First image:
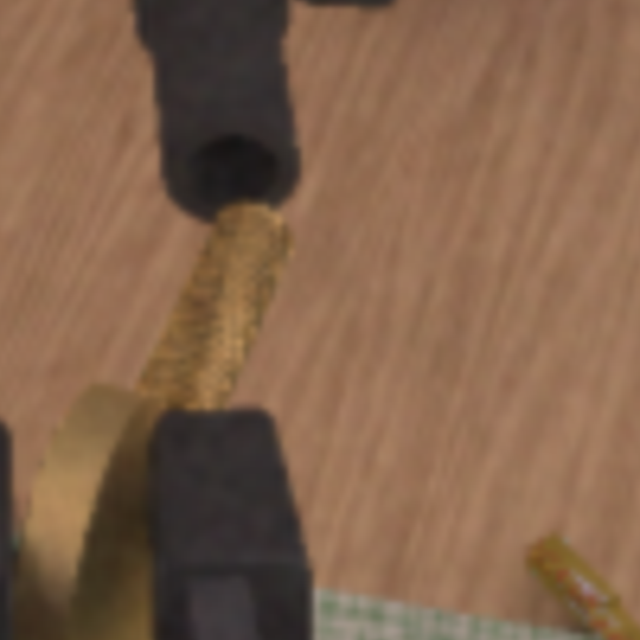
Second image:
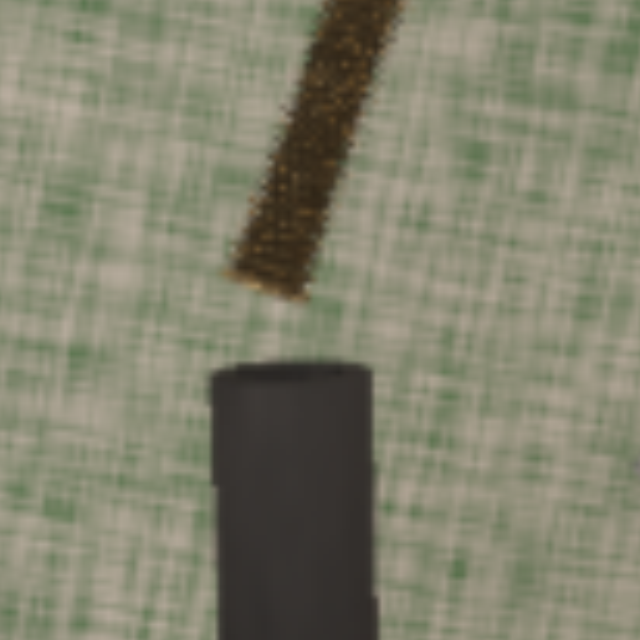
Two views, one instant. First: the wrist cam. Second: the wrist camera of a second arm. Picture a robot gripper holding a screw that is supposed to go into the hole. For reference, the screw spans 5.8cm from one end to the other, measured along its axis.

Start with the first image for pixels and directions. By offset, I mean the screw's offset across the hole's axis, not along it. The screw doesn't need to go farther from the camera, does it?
No, it doesn't.
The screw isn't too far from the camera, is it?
Yes, it is.
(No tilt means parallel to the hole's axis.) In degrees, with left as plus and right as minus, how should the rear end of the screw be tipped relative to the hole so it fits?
-21°
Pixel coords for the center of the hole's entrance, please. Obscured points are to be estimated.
(231, 172)
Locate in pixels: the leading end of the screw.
(255, 234)
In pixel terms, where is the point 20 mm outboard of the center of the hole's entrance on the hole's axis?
(248, 314)
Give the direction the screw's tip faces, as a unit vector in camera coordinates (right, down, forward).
[0.36, -0.62, 0.70]
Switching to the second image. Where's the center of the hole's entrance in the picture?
(290, 372)
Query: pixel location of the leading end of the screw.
(263, 289)
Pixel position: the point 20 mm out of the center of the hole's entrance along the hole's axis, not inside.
(282, 127)
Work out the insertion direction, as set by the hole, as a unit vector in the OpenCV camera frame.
[0.04, 0.98, 0.20]
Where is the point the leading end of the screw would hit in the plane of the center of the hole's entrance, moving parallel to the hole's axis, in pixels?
(266, 369)
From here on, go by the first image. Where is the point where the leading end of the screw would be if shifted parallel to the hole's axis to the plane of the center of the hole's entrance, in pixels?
(249, 188)
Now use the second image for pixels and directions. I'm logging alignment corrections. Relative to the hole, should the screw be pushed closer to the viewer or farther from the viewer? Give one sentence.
It should be pushed closer to the viewer.
